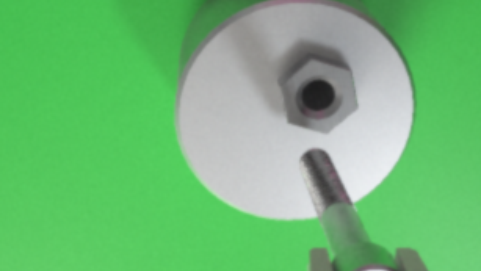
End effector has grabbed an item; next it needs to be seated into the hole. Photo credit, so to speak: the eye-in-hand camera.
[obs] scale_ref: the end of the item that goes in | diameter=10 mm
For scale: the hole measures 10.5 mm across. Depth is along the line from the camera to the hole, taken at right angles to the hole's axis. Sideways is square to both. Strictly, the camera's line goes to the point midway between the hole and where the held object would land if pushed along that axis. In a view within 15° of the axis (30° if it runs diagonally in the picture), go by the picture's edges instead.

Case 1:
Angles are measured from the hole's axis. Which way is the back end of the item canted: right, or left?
It's canted right.
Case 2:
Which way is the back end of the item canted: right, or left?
It's canted right.
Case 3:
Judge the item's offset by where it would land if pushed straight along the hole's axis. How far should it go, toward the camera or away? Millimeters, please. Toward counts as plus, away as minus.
+15 mm
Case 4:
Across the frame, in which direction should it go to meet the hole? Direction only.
right
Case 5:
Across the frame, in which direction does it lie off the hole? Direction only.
left
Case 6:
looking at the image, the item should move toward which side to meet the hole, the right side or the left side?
the right side
